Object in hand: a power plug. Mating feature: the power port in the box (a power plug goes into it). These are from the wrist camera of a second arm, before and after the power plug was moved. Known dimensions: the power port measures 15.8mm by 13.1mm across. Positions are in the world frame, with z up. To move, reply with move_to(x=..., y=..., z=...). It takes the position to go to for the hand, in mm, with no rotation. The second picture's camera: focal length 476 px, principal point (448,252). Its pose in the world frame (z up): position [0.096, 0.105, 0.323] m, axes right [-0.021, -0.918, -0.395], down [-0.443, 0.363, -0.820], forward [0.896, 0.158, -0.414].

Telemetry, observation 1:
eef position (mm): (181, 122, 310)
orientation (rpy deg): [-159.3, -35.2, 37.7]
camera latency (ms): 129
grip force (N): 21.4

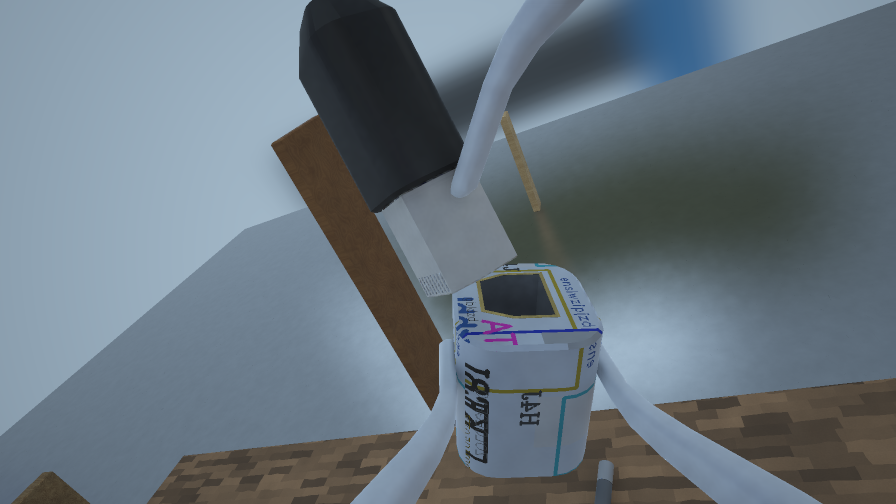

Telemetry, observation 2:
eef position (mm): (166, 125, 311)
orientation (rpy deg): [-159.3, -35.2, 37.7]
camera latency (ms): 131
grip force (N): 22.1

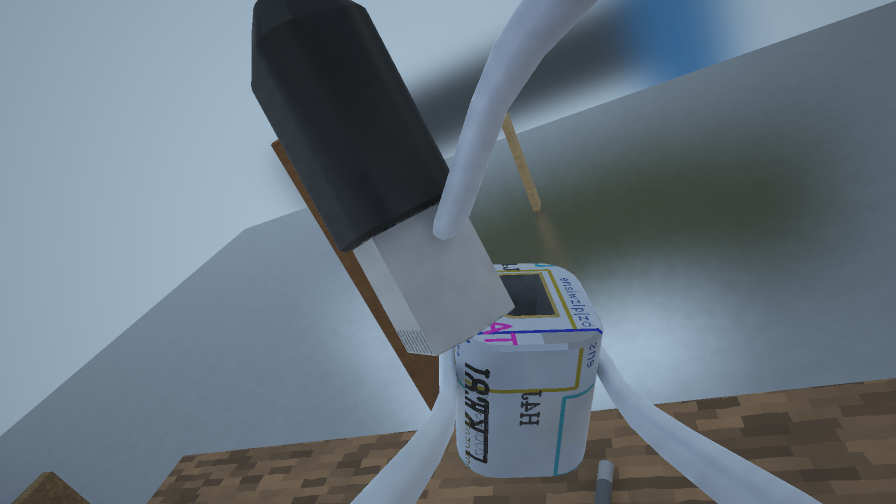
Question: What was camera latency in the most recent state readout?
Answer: 131 ms
